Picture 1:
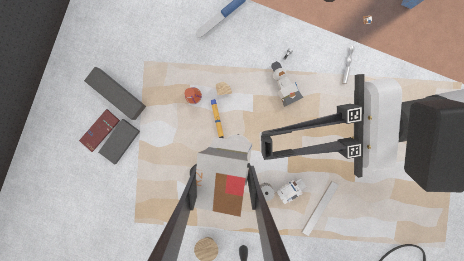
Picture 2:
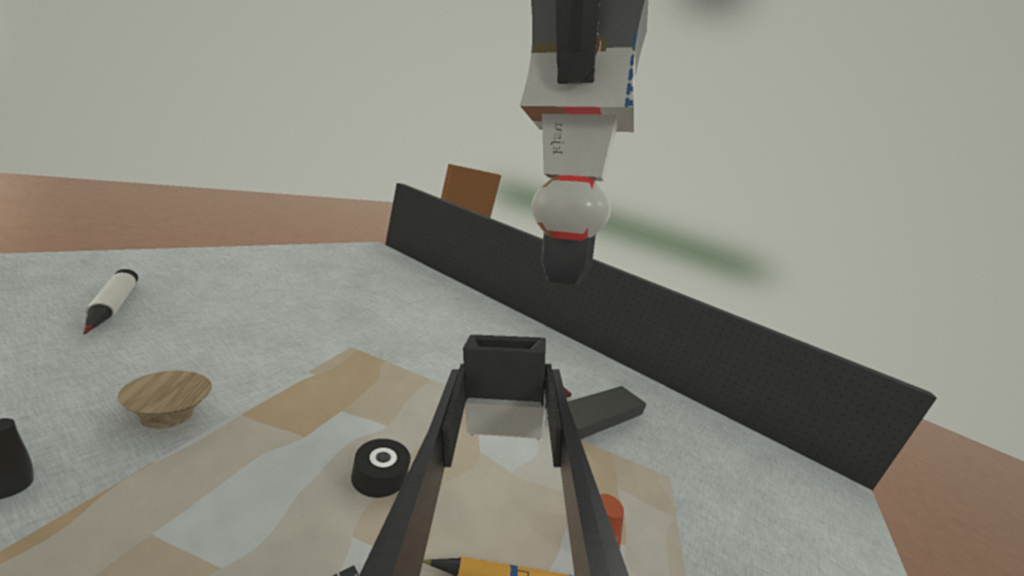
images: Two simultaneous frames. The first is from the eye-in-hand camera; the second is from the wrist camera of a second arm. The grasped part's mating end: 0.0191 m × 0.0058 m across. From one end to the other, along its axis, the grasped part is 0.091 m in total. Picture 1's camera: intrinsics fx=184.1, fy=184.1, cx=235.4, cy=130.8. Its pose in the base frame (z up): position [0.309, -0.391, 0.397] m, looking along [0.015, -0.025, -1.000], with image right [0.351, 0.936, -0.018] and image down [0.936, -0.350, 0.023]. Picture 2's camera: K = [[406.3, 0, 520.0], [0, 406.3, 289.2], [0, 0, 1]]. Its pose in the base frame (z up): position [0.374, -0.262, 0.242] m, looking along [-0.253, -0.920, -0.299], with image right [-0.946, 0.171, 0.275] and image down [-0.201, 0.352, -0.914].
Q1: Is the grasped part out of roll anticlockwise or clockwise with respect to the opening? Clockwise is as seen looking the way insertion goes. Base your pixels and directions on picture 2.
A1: Clockwise
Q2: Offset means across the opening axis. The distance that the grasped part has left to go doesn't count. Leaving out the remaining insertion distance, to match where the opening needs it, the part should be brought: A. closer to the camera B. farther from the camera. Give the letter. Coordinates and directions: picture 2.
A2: A
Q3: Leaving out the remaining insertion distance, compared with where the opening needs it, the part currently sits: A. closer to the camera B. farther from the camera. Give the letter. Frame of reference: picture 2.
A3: B
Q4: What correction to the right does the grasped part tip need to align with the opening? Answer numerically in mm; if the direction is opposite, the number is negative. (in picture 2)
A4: -18.6
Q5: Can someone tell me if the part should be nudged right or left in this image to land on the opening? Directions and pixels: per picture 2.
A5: It should be nudged left.
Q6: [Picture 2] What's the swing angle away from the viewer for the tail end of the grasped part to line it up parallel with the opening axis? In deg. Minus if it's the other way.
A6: -10.2
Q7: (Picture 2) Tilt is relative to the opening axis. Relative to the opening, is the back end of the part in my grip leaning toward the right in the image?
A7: Yes
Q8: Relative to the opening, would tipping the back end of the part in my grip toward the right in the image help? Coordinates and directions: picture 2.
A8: No
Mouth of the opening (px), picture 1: (268, 149)
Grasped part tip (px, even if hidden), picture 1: (240, 141)
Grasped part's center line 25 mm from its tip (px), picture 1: (236, 148)
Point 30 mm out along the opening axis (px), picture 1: (274, 161)
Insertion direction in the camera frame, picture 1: [-0.03, -0.29, 0.96]
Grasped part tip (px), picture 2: (562, 282)
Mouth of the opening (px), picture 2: (505, 342)
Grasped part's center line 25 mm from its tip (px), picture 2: (570, 213)
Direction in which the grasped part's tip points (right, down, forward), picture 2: [-0.09, 0.99, 0.14]
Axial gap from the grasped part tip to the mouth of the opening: 10.0 mm
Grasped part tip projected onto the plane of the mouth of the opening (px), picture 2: (561, 308)
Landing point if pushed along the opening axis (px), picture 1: (240, 138)
